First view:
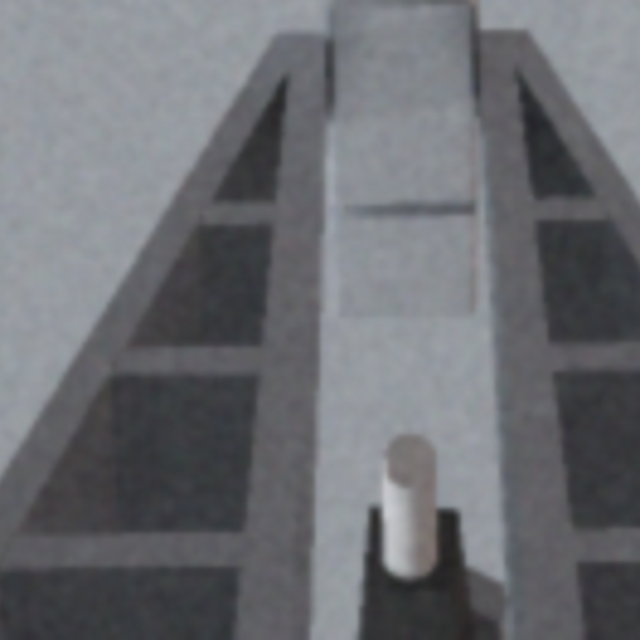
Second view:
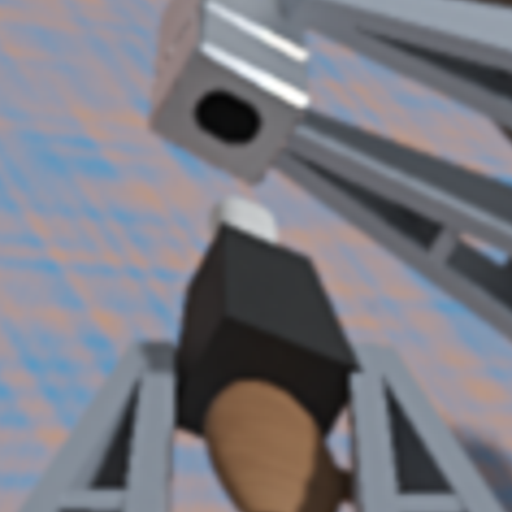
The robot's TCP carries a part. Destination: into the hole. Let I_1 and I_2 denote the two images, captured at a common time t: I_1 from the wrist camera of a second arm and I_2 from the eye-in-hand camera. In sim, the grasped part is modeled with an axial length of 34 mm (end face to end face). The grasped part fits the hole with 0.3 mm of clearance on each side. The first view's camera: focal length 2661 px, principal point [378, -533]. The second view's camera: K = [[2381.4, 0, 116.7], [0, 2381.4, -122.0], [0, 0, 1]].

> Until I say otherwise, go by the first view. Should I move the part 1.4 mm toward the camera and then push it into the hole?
No. That move goes the wrong way. Swing the part's back end 5° away from the camera, pivoting on its tip. Roll it 4° clockwise, as seen from its back end. Move the part 1.4 mm away from the camera. Then push it straight in.
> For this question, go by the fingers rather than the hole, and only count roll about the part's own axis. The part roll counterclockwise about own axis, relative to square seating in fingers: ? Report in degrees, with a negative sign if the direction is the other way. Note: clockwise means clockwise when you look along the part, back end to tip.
-26
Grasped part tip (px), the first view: [409, 460]
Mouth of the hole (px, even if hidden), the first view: [404, 257]
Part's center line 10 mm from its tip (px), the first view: [411, 582]
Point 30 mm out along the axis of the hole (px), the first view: [408, 597]
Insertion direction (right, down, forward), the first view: [-0.01, -0.86, -0.51]
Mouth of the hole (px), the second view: [227, 118]
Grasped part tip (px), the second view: [241, 221]
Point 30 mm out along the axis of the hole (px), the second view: [219, 312]
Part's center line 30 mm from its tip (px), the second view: [276, 483]
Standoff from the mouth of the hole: 15.5 mm
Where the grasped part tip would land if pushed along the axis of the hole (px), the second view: [243, 128]
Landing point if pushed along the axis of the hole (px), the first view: [407, 276]
